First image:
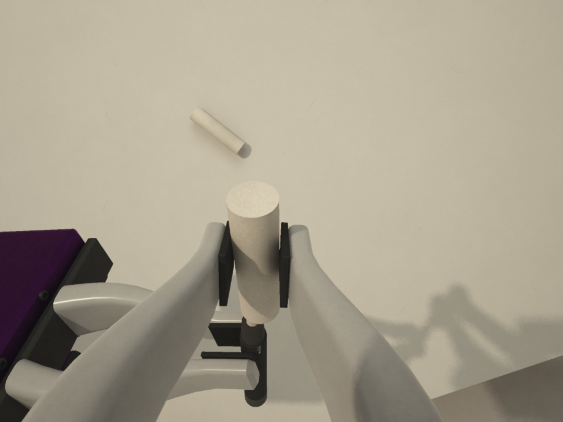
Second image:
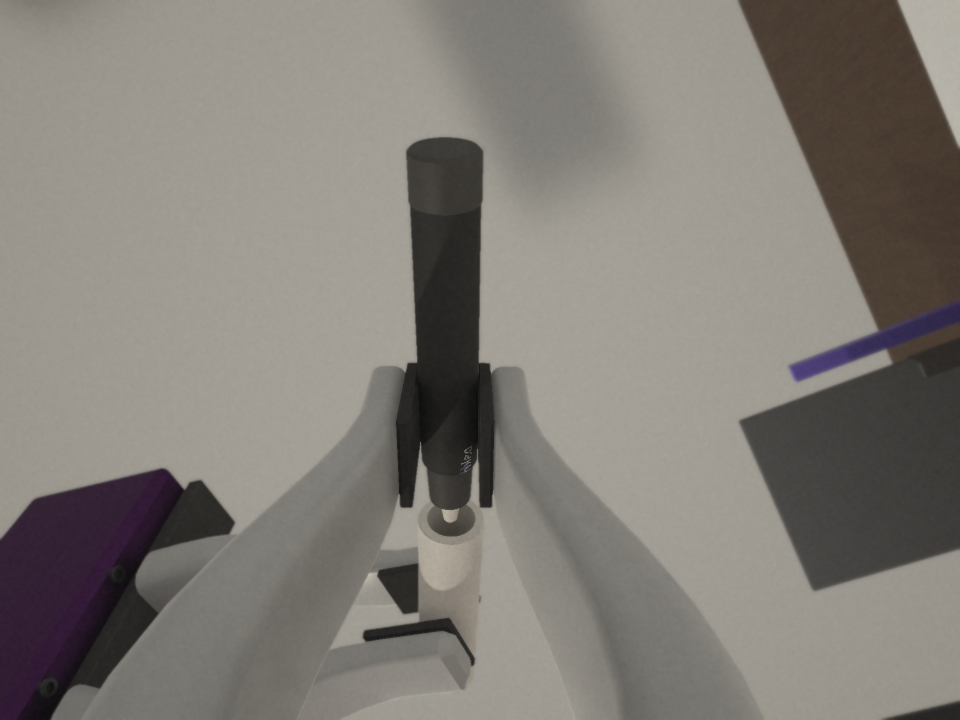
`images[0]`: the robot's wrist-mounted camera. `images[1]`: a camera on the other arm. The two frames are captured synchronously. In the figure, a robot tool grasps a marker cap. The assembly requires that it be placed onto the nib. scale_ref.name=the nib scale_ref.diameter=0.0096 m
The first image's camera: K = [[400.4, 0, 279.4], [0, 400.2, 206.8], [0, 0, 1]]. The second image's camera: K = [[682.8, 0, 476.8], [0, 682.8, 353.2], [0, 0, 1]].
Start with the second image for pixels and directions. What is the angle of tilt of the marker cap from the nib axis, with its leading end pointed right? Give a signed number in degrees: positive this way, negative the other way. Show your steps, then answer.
Leading end at x=451, y=518
30 mm back along its center line: x=448, y=605
If it were straight, that would be at x=452, y=603
The difference has a component of 3.8 px left
At about 4.1 px/mm, that's 3.8 / 4.1 = 0.9 mm
Its tail end leans asin(0.9 / 30) = 2° that way, so its leading end points right
Answer: 2

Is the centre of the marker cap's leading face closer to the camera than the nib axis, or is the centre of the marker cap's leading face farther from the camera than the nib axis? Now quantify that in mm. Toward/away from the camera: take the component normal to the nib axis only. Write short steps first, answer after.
The second image: leading end at x=451, y=518, nib at x=450, y=517
The first image: leading end at x=260, y=306, nib at x=252, y=311
Let g be the gap along the axis, d the offset away from the second image's camera, and s the offset to the right in the second image
s ≈ 0.2 mm
In the second image it looks 0.2 mm out along the axis: 0.68 g - 0.74 d = 0.2
In the first image it looks 3.2 mm across the axis (right is positive): 0.98 d + 0.22 s = 3.2
Solving: g = 3.8 mm, d = 3.2 mm
Answer: 3.2 mm farther

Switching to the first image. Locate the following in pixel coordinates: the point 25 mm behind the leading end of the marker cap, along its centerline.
x=257, y=266

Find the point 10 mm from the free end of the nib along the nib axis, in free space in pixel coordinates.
x=251, y=296

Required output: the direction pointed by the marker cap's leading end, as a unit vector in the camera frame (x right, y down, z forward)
[0.00, 0.71, 0.70]

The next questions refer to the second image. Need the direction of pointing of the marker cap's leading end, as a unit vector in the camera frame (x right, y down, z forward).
[0.04, -0.84, -0.54]

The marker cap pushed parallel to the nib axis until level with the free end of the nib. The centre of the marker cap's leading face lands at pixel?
x=451, y=506

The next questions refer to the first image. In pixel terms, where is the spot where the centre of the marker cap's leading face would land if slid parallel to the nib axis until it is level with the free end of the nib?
x=260, y=312

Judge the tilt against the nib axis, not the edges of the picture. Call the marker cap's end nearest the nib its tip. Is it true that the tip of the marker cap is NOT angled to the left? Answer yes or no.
yes
